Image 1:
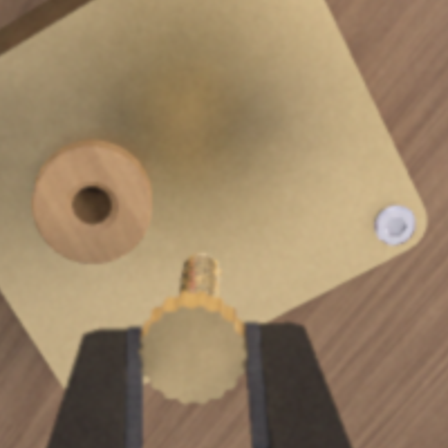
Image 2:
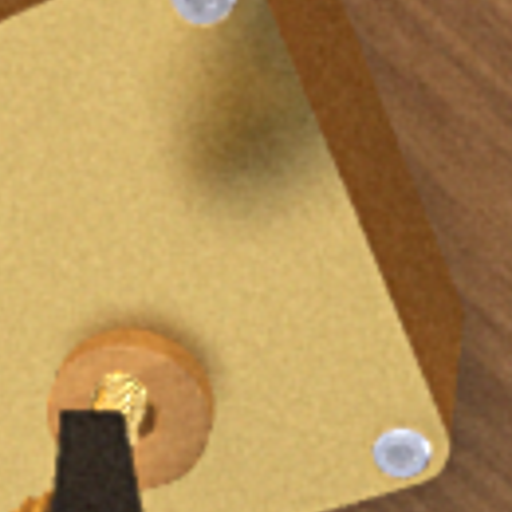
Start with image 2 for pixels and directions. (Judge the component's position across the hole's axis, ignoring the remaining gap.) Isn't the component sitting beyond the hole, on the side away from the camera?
No
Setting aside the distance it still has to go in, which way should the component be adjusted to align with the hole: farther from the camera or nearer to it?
Farther
